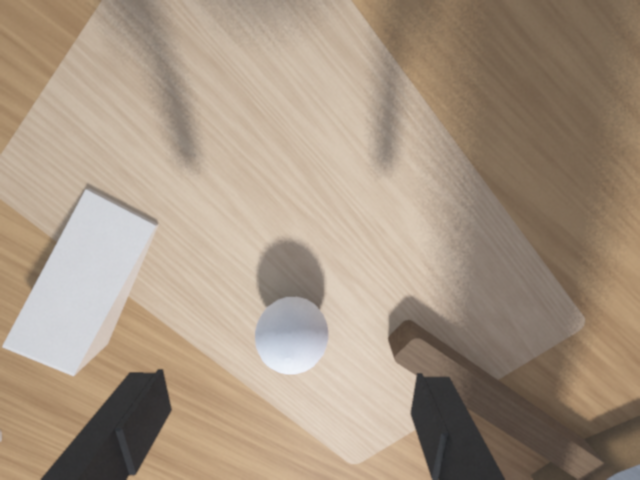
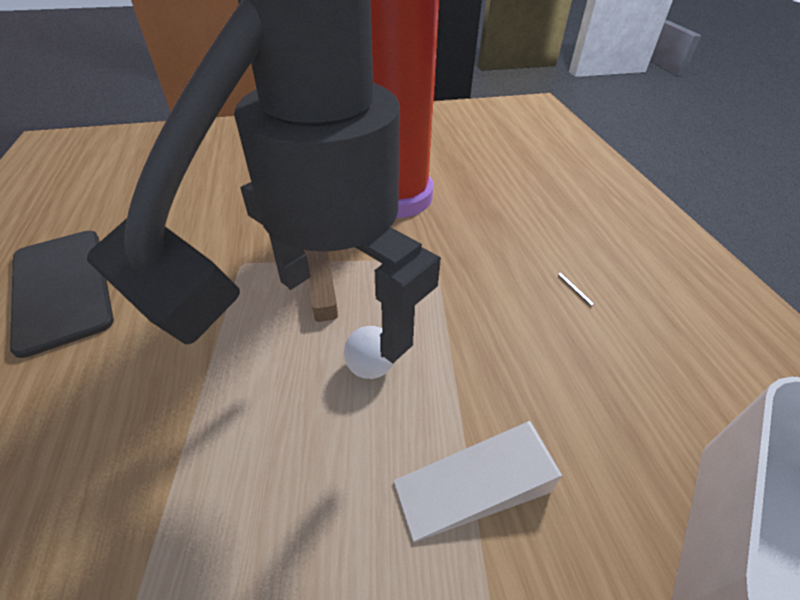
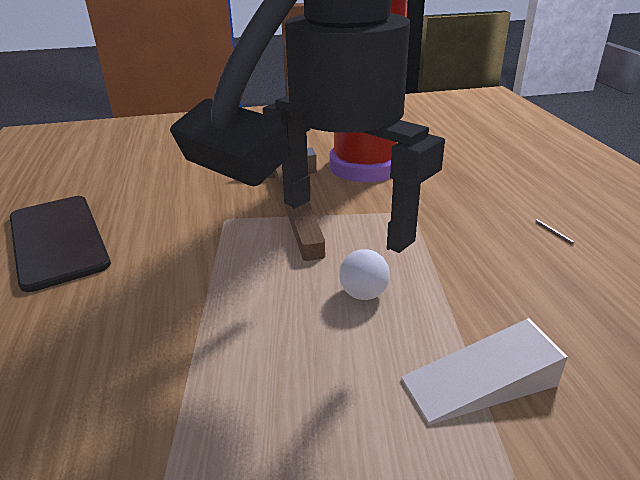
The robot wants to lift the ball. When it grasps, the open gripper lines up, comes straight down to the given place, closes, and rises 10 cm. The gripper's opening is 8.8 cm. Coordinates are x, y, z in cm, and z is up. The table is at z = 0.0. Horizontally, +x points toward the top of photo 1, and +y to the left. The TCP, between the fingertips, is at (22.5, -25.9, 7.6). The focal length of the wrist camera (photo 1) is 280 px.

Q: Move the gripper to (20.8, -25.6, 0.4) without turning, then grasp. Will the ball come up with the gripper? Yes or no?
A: Yes

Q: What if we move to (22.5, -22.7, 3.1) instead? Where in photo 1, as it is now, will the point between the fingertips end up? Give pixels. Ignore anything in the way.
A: (236, 317)

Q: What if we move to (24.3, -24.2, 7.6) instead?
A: (239, 350)

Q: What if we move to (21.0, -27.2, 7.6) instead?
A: (326, 423)
